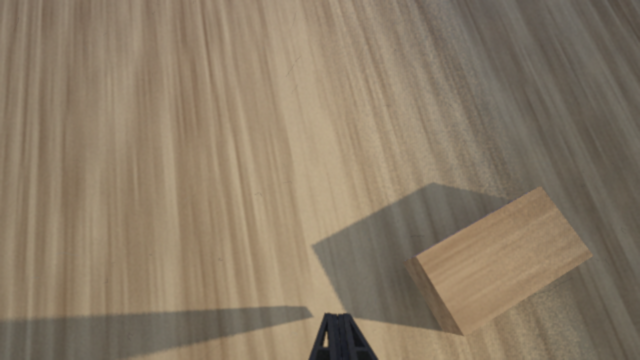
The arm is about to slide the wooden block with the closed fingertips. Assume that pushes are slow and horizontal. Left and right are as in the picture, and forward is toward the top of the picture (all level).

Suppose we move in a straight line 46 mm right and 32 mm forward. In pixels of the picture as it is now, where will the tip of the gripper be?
(444, 237)

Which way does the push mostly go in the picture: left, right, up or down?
right

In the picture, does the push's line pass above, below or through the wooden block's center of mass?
Above it

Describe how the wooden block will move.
It slides, and turns clockwise by about 20° (seen from above).

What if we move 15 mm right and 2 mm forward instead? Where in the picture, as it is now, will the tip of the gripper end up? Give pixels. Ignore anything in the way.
(374, 312)

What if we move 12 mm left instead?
(306, 317)

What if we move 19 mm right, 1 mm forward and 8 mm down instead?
(382, 315)
